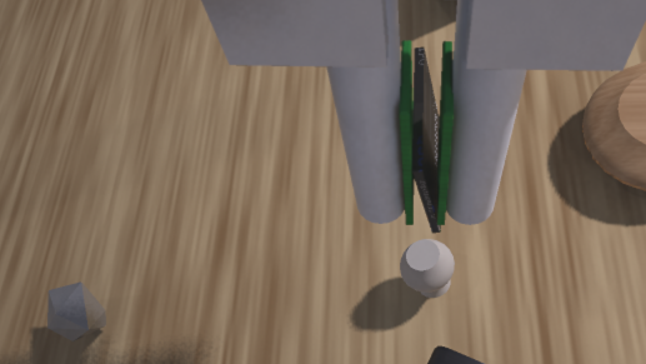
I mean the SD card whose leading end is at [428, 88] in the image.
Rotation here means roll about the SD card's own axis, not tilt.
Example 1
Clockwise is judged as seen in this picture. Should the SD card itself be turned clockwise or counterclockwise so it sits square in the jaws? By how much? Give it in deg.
10 degrees clockwise
